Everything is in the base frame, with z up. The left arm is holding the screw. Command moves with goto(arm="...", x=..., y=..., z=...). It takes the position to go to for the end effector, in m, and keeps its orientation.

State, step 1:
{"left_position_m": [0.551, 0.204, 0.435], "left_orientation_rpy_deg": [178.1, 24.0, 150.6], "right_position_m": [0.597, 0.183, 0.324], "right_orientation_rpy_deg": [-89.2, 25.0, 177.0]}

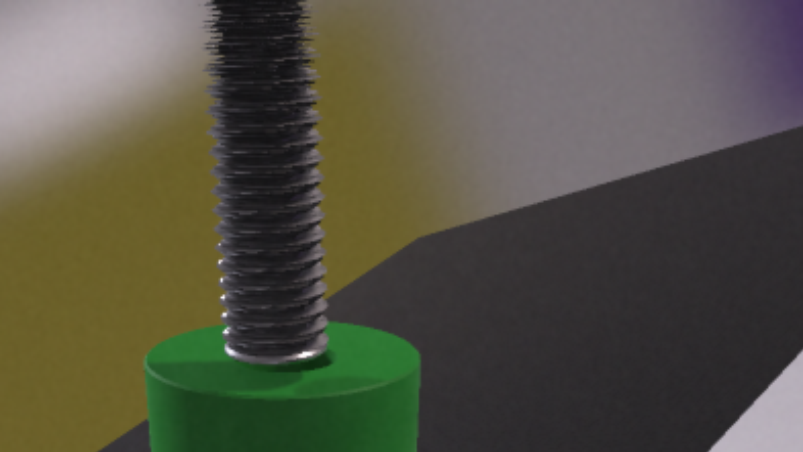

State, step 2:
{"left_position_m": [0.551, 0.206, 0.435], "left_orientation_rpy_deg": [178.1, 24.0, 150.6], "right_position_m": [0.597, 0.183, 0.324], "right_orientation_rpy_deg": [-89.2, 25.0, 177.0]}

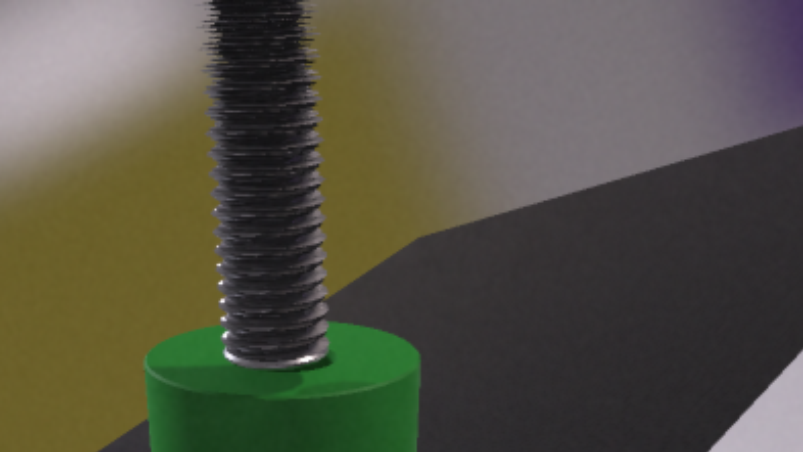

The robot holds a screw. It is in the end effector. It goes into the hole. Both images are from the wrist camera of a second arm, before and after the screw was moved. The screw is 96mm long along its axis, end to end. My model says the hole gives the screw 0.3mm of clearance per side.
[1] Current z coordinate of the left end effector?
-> 0.435
